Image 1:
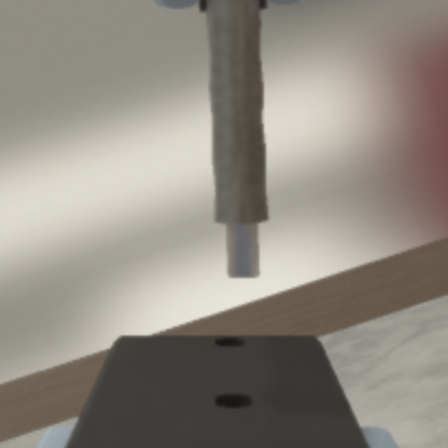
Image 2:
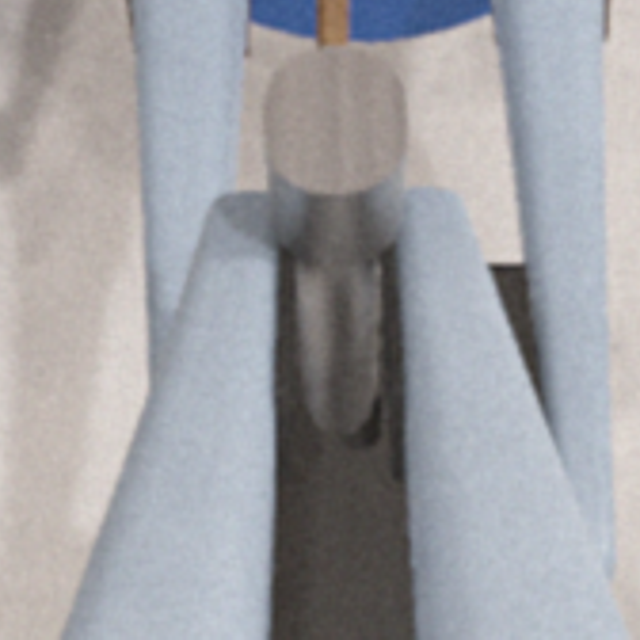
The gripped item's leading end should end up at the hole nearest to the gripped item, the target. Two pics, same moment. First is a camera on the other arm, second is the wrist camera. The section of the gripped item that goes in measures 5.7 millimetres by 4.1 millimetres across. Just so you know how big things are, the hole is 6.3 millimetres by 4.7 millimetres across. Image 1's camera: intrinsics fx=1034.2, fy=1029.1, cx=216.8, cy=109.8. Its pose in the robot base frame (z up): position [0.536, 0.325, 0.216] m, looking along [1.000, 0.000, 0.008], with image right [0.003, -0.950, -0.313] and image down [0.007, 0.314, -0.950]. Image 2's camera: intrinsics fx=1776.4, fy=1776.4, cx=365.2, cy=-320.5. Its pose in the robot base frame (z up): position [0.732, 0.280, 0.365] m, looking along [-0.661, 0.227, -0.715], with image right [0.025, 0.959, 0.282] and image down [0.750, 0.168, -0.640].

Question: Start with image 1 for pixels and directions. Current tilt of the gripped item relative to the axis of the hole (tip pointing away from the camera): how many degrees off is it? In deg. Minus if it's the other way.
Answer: 0

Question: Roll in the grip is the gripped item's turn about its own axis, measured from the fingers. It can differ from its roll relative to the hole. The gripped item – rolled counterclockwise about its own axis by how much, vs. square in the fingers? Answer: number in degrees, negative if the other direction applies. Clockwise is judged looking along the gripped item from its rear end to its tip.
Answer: +1

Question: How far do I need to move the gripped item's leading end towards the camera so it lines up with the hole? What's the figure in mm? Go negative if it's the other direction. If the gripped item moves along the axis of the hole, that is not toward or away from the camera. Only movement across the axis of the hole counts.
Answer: +3.6

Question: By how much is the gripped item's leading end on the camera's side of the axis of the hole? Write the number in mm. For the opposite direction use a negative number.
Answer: -3.6

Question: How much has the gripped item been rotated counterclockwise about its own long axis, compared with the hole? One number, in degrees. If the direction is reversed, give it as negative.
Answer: +1

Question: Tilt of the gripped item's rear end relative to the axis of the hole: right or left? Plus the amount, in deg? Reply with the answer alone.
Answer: 2° left

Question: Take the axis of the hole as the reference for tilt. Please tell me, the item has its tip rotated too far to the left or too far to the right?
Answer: Too far to the right.

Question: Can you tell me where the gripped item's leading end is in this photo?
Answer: (243, 275)

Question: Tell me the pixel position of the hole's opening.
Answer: (233, 400)

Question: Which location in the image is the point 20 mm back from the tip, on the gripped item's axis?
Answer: (237, 122)

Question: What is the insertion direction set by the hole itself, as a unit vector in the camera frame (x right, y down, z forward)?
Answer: [0.00, 1.00, -0.01]

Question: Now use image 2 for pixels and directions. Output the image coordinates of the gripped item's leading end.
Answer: (339, 401)

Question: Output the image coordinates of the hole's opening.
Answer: (358, 418)

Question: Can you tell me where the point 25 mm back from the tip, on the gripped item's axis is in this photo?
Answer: (338, 300)

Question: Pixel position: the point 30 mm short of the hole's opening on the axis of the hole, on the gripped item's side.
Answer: (347, 305)

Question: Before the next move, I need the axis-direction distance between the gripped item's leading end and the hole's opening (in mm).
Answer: 15.4

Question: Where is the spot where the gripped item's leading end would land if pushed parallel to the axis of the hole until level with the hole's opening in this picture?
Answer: (346, 454)

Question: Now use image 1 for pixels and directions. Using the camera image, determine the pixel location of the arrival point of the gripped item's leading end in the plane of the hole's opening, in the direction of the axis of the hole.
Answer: (243, 393)

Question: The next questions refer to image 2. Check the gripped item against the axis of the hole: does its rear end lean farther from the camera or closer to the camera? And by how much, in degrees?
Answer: 0°
